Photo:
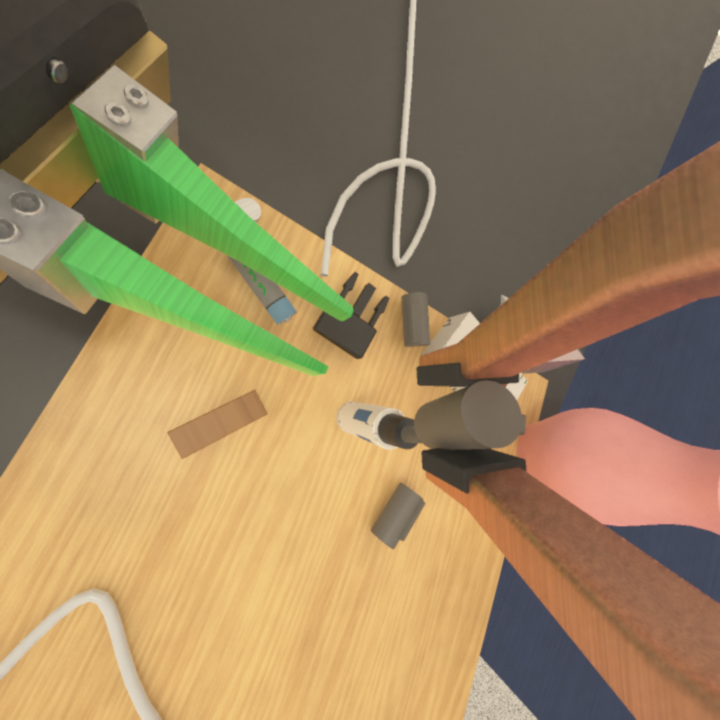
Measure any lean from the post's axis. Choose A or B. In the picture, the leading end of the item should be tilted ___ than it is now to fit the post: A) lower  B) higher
B
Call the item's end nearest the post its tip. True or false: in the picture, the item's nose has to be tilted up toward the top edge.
True
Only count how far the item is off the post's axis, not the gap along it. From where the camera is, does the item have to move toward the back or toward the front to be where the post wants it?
back
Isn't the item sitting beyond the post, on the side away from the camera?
No
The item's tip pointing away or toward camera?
away
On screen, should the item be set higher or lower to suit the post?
lower
